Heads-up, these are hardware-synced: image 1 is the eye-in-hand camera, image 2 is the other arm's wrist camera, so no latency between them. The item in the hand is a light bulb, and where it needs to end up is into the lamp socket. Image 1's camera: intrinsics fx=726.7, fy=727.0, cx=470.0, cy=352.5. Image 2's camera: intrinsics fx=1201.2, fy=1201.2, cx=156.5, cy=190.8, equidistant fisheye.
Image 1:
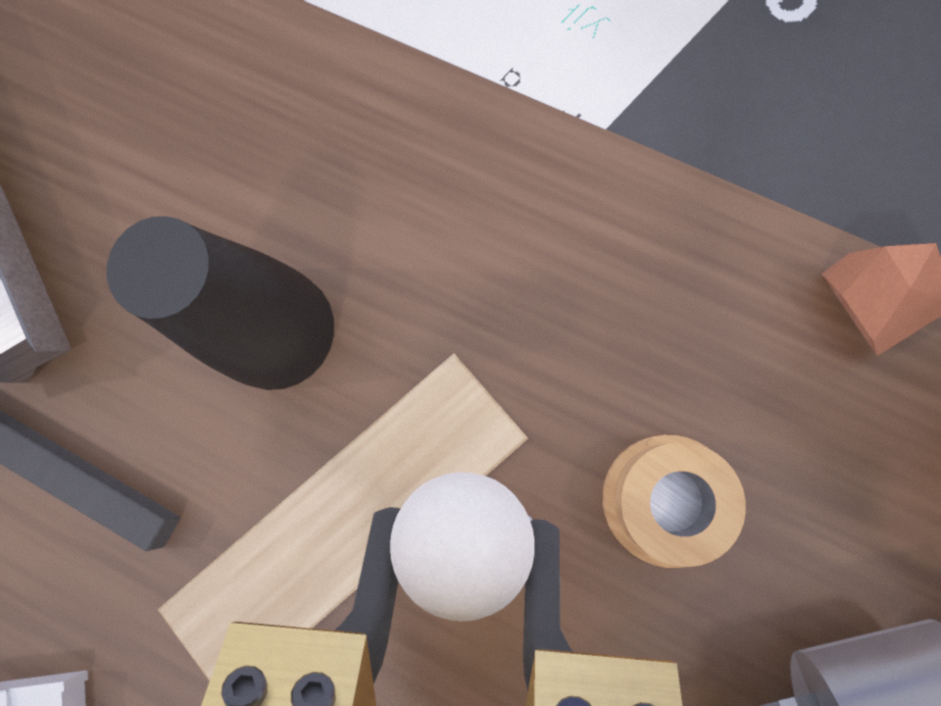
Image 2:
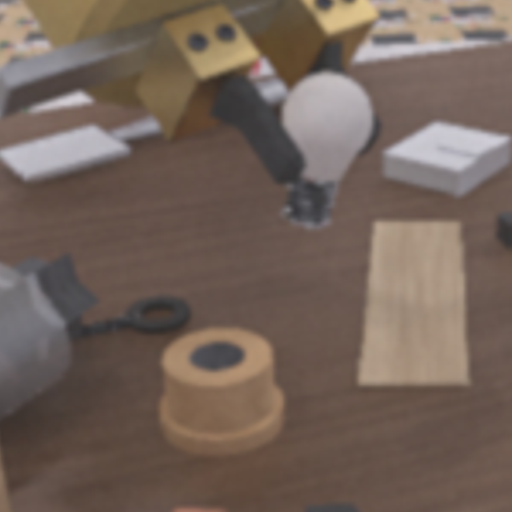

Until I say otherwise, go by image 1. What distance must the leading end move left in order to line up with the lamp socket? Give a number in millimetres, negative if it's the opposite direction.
-34
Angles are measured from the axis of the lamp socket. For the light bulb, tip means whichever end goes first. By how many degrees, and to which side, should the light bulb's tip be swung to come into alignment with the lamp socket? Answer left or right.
16 degrees, left
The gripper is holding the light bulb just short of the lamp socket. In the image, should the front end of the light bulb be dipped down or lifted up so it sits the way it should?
up
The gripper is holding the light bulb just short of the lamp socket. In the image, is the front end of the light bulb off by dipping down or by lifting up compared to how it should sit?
down
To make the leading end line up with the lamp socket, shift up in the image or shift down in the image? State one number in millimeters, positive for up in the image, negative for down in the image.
6
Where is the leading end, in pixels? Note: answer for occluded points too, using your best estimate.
(511, 543)
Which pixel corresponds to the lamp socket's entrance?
(683, 503)
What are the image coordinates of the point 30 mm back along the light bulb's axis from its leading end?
(450, 545)
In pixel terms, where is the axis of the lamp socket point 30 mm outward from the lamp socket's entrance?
(722, 513)
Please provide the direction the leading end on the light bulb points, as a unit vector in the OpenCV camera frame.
[0.34, 0.23, 0.91]
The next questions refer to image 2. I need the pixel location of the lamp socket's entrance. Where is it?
(217, 356)
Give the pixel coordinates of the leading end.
(304, 219)
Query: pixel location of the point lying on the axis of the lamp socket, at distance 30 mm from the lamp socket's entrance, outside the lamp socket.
(206, 237)
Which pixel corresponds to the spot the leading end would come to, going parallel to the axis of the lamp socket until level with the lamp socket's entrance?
(308, 293)
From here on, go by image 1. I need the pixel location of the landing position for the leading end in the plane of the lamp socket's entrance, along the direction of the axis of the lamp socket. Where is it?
(513, 532)
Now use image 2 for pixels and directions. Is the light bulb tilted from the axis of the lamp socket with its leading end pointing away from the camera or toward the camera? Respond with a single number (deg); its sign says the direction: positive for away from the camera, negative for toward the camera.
-6
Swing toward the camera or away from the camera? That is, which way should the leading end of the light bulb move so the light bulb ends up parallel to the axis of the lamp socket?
away
